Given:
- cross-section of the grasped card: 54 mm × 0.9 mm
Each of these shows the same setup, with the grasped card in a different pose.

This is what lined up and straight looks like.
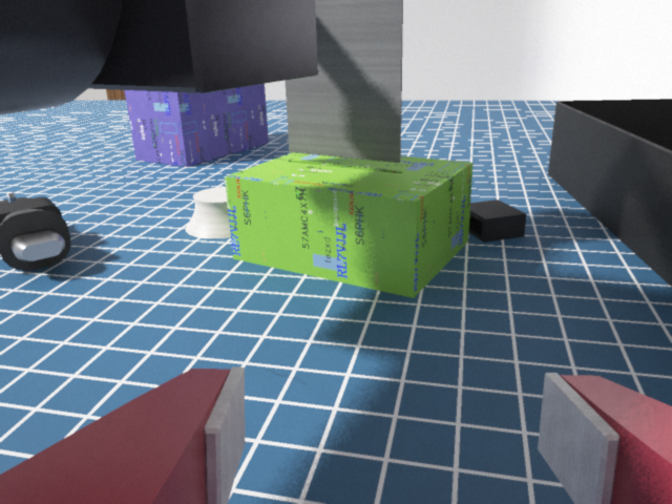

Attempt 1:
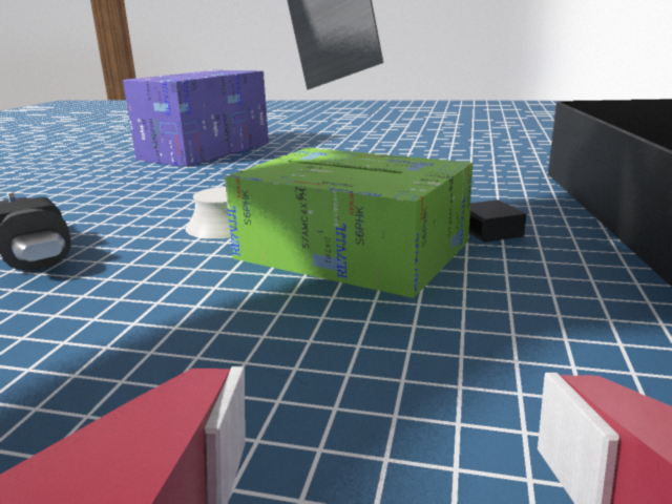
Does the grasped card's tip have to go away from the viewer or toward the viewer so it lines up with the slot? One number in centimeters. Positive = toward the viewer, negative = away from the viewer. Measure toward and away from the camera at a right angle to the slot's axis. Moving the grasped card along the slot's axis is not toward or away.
0.45
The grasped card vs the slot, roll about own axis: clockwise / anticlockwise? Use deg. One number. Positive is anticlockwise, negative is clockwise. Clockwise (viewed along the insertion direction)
-24
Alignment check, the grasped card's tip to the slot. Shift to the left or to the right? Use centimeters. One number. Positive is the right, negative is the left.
-0.06
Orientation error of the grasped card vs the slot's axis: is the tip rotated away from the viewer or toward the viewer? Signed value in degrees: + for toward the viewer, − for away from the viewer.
9
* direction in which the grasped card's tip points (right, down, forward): [0.21, 0.95, 0.21]

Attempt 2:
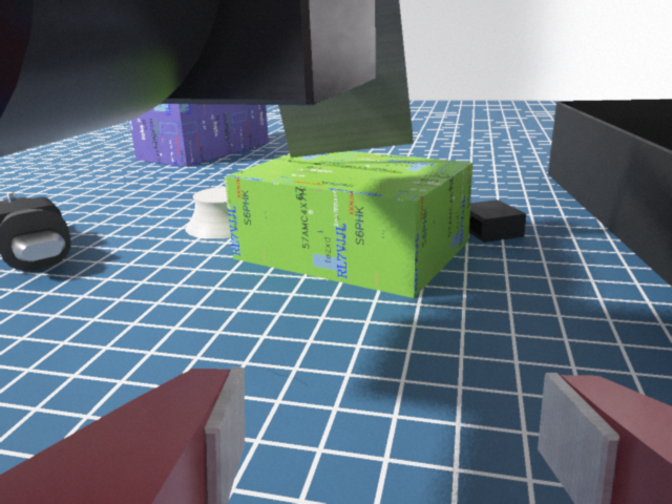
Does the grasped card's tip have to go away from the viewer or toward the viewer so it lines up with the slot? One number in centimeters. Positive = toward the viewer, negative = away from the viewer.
0.44
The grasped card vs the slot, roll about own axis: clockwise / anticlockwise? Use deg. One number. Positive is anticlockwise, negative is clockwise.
23
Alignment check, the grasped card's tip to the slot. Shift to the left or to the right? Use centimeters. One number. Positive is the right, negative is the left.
-0.39
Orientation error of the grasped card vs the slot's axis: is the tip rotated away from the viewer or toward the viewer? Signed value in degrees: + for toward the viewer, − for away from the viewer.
-11
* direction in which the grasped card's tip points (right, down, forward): [0.17, 0.83, 0.54]

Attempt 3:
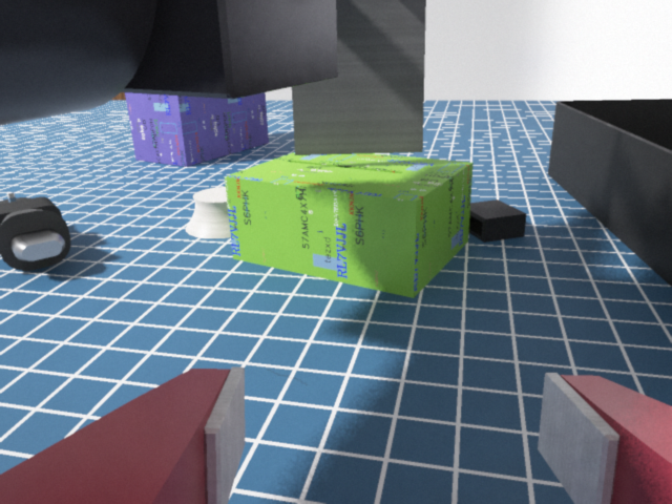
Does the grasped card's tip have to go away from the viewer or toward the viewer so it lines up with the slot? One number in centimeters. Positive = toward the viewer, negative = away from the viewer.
-0.10
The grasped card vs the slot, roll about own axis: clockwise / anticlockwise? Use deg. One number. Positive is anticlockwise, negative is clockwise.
29
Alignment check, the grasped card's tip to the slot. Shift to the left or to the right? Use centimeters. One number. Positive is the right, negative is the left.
-0.71
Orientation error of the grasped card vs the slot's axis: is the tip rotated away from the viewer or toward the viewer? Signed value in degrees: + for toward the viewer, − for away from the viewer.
3
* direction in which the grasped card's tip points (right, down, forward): [0.03, 0.94, 0.33]

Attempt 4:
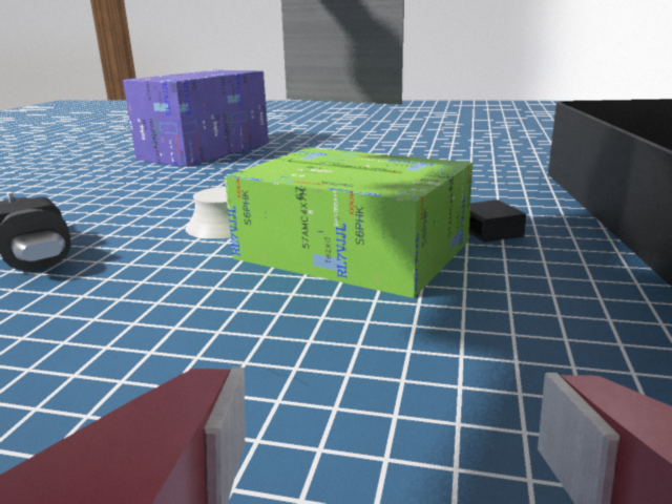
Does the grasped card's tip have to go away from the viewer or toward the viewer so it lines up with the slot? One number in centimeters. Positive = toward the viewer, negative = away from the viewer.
-0.01
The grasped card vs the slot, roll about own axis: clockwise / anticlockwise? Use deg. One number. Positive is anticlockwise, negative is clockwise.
0
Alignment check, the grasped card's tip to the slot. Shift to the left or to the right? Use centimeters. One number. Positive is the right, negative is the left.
-0.02
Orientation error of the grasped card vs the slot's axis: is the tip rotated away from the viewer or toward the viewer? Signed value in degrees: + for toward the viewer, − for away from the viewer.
0
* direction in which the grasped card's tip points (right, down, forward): [0.02, 0.93, 0.37]

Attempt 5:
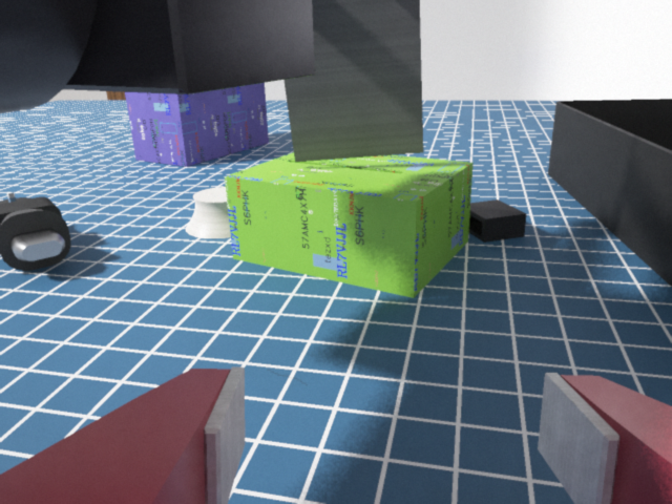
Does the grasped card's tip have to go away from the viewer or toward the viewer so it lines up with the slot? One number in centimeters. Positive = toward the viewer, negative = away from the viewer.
-0.38
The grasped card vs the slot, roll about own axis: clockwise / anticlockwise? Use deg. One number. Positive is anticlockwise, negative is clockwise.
26
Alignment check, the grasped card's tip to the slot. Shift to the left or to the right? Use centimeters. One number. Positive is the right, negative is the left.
-0.70
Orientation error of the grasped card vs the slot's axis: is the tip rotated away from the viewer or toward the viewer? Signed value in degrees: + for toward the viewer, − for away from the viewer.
-6
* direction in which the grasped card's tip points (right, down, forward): [0.10, 0.88, 0.47]

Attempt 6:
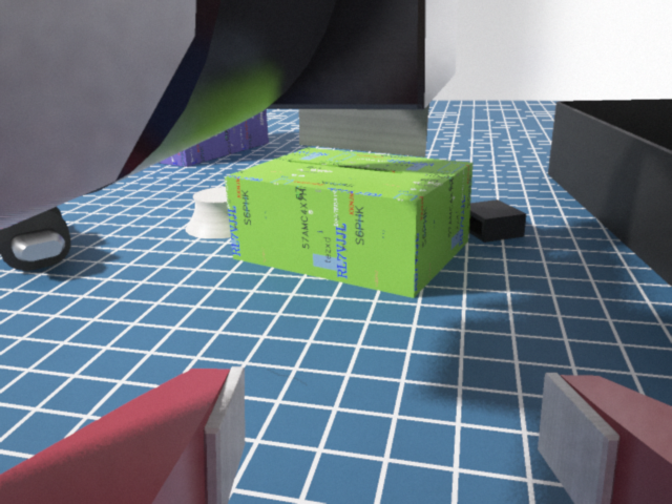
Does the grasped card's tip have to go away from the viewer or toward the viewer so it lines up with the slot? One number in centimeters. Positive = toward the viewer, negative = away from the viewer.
-0.99
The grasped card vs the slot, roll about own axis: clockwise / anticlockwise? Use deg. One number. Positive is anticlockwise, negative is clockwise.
8
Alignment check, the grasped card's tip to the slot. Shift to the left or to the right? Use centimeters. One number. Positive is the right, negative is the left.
-0.75
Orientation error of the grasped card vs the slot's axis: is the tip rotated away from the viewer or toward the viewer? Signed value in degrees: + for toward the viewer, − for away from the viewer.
-1
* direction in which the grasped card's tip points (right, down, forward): [-0.01, 0.92, 0.39]

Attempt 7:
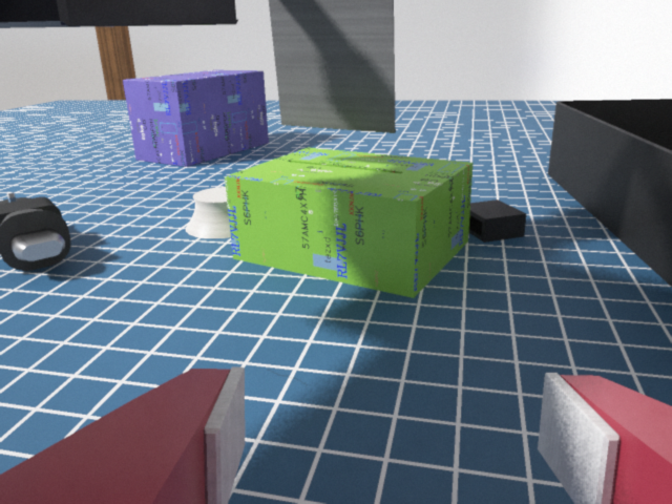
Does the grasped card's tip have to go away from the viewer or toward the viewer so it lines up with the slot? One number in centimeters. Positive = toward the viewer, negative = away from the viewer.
0.13
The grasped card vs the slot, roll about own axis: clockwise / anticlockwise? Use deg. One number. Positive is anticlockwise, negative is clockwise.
1
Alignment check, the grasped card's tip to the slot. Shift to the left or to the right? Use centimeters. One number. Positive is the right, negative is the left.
0.24
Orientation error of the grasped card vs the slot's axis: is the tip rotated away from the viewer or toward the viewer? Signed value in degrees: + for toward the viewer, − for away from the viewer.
-5
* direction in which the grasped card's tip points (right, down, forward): [0.06, 0.89, 0.45]
